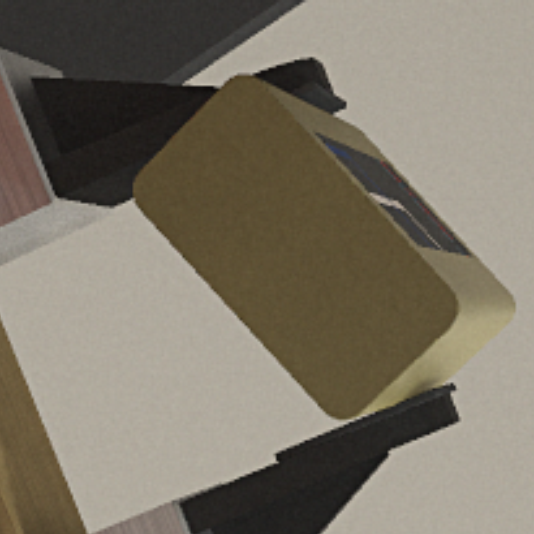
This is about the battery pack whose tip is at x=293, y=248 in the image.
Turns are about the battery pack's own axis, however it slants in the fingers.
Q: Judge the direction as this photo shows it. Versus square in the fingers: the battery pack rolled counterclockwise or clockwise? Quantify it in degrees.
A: 21° counterclockwise
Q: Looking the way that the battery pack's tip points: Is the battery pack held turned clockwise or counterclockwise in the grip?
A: Clockwise
